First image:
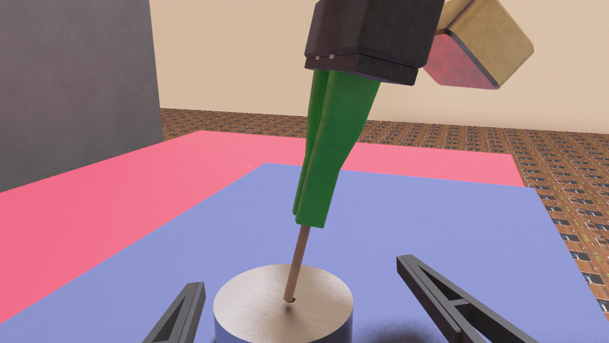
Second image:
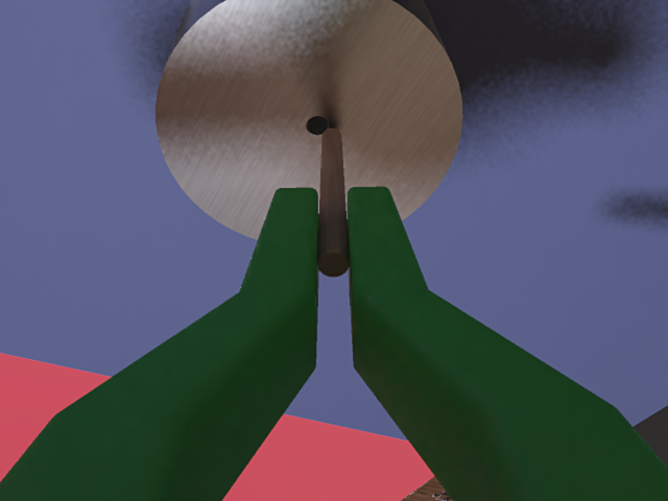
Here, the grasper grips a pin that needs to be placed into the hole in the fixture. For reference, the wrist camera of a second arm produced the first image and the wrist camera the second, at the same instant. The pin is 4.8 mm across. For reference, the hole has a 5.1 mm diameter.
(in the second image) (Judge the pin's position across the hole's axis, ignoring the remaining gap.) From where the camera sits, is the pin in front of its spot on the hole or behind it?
behind
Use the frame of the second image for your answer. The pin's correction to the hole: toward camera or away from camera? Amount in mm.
Toward camera, 2 mm.
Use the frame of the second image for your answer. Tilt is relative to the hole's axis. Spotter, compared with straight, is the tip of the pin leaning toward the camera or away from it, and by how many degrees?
Away from the camera, 14°
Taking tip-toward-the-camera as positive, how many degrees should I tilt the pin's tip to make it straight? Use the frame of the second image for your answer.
14 degrees
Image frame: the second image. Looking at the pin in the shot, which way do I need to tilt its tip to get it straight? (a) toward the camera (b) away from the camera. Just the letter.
a
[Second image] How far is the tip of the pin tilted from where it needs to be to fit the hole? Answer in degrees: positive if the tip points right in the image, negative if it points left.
+2°
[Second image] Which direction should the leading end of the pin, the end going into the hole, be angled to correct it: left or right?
left
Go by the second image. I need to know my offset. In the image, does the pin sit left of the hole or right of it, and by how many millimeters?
Right of it, 3 mm
